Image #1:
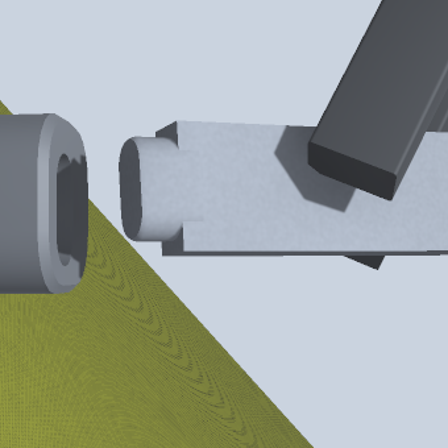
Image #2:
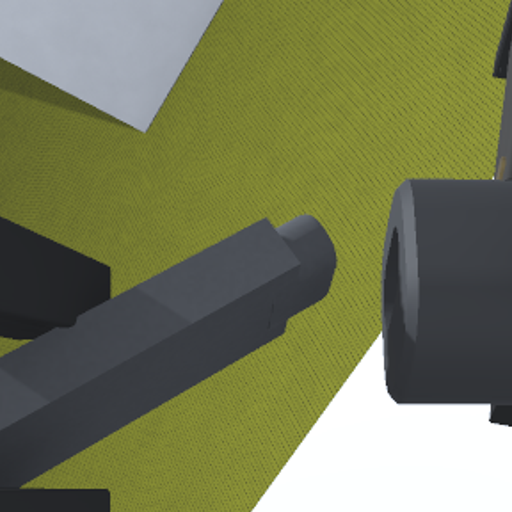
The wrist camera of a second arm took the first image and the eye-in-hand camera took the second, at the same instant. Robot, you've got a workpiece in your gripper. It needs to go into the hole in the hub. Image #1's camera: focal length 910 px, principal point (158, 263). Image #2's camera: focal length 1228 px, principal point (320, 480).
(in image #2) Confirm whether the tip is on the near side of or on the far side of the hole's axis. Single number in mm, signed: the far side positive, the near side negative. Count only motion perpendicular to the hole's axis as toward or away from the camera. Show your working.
Image #2: tip at (315, 255), hole at (391, 279)
Image #1: tip at (130, 189), hole at (65, 210)
Let g be the gap along the axis, d the offset away from image #2's camera, and s the offset downward in image #2
s ≈ -2.5 mm
In image #2 it looks 8.8 mm out along the axis: 0.99 g + 0.12 d = 8.8
In image #1 it looks -2.6 mm across the axis (down is positive): 0.8 d + 0.6 s = -2.6
Solving: g = 9.1 mm, d = -1.4 mm
Answer: -1.4
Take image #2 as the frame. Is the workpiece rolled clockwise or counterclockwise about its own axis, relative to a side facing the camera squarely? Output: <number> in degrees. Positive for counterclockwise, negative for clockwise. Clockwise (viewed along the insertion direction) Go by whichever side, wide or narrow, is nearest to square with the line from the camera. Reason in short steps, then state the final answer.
Across its tip, its midline runs from (299, 233) to (332, 278)
Square to the camera, that would run from (301, 229) to (329, 282)
So it's rolled about 22° counterclockwise
Answer: 22
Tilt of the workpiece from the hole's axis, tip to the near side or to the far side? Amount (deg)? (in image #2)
far side, 21°
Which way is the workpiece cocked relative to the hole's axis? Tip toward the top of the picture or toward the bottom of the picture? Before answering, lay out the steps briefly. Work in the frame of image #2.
Tip at (315, 255)
30 mm back along its center line: (92, 380)
If it were straight, that would be at (54, 252)
The difference has a component of 124.1 px toward the bottom of the picture
At about 9.01 px/mm, that's 124.1 / 9.01 = 13.8 mm
Its tail end leans asin(13.8 / 30) = 27° that way, so its tip points toward the top of the picture
Answer: up
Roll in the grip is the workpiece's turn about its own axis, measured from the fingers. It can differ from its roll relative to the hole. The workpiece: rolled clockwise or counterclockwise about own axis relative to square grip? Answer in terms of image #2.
counterclockwise
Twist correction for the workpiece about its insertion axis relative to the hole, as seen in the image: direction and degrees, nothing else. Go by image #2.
counterclockwise 5°
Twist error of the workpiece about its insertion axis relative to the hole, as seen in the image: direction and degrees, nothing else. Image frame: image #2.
clockwise 5°
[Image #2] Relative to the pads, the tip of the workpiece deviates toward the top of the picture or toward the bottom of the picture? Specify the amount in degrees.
up, 31°
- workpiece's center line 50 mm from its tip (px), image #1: (431, 194)
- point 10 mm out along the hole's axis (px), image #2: (306, 277)
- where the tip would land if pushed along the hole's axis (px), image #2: (393, 257)
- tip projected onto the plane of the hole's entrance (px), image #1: (62, 189)
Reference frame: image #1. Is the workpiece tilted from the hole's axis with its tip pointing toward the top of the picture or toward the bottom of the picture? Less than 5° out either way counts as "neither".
neither
